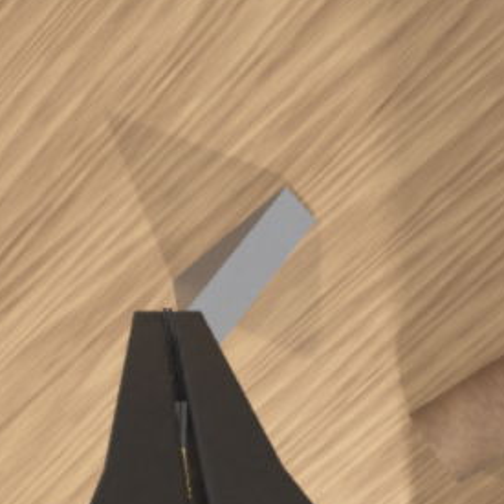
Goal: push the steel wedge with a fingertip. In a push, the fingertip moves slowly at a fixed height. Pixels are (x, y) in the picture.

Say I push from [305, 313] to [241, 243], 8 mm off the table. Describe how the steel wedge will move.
It slides, and turns counterclockwise by about 45° (seen from above).
